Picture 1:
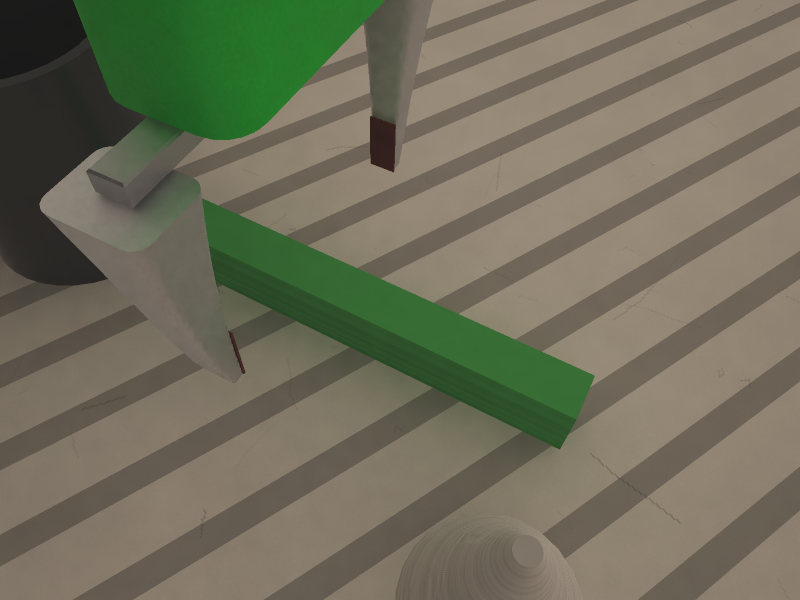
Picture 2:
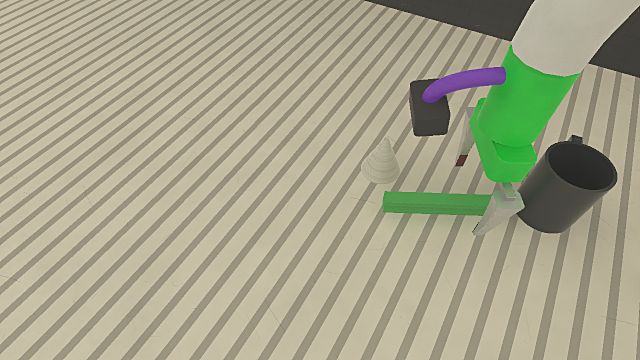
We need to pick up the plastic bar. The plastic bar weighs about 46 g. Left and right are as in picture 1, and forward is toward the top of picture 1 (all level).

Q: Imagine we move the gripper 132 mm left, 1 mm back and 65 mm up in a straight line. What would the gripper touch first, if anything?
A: The mug
